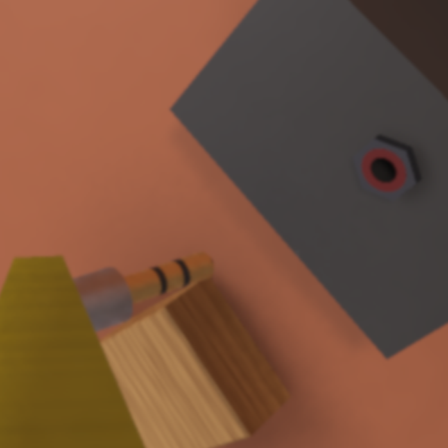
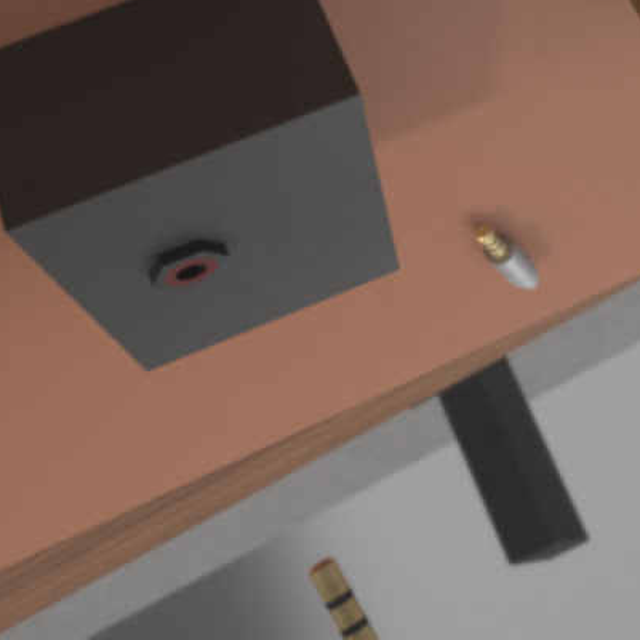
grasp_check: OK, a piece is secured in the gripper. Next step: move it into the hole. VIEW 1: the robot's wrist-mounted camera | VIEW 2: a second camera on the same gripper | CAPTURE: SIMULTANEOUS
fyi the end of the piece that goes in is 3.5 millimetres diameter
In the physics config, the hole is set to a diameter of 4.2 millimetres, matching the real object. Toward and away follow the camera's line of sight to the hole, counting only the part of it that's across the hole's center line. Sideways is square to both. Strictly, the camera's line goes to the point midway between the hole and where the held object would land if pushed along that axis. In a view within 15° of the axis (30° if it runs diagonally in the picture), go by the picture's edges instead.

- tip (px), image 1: x=208, y=263
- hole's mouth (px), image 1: x=383, y=170
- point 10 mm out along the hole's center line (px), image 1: x=351, y=195
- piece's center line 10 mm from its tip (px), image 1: x=144, y=285
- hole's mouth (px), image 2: x=191, y=271
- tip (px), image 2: x=319, y=562
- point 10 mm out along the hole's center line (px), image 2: x=215, y=342
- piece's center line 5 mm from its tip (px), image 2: x=340, y=601
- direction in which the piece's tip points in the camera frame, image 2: [-0.50, -0.85, 0.14]
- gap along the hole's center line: 39 mm
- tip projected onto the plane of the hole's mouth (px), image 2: x=217, y=276
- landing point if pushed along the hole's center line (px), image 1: x=353, y=157
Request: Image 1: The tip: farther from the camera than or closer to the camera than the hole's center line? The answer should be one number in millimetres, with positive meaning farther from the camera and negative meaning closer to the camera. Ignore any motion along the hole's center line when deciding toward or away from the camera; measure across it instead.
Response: 3
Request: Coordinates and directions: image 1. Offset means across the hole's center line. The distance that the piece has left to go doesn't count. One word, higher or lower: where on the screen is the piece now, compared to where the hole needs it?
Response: higher
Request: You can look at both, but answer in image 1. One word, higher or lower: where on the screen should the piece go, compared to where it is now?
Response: lower
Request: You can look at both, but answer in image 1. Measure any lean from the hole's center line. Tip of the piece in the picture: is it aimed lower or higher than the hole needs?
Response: lower
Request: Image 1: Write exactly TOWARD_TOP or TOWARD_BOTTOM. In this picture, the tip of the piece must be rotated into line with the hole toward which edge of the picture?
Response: TOWARD_TOP
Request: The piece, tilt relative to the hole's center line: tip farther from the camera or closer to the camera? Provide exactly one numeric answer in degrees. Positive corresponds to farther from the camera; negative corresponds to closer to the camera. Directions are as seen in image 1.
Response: -9
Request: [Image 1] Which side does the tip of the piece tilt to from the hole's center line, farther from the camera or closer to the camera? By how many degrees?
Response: 9 degrees closer
